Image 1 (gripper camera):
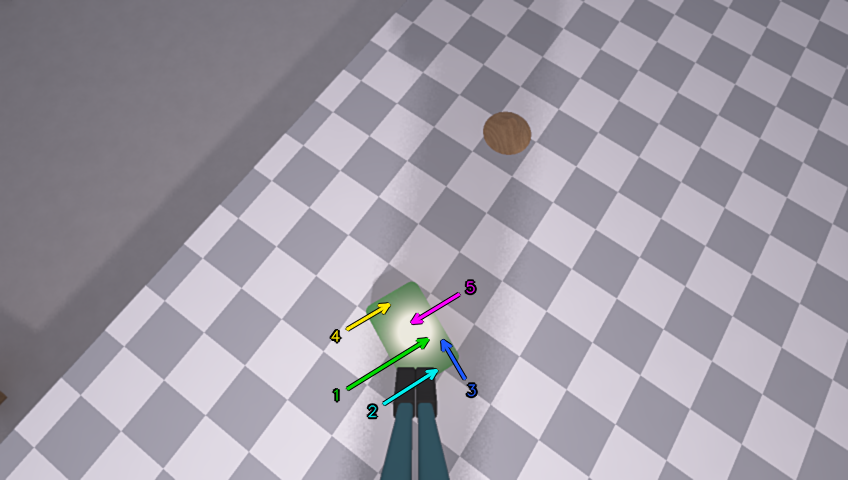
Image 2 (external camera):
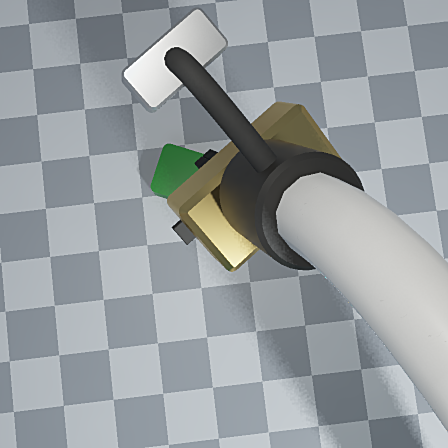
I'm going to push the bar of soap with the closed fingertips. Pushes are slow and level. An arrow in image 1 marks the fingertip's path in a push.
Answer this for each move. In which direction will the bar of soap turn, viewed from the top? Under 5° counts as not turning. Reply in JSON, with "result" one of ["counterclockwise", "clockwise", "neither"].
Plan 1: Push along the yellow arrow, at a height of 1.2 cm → {"result": "clockwise"}
